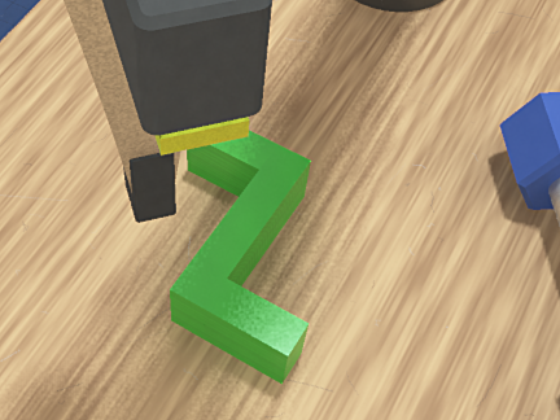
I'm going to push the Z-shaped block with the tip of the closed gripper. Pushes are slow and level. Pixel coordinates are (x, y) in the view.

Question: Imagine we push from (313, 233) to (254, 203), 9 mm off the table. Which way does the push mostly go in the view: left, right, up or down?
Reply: left

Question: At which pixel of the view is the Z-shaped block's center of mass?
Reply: (242, 239)

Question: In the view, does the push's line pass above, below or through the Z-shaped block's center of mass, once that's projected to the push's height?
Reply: Above it

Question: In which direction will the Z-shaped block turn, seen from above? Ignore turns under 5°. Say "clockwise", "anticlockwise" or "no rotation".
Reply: anticlockwise
